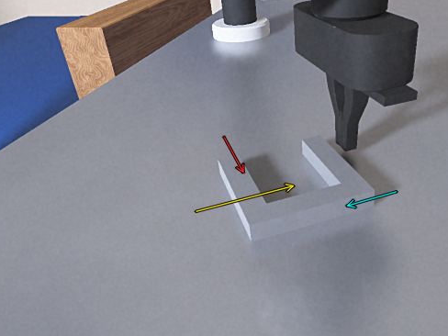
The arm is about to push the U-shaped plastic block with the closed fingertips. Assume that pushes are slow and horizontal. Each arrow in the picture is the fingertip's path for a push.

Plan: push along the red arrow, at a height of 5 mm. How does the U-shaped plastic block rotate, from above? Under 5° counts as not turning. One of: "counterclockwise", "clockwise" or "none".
counterclockwise
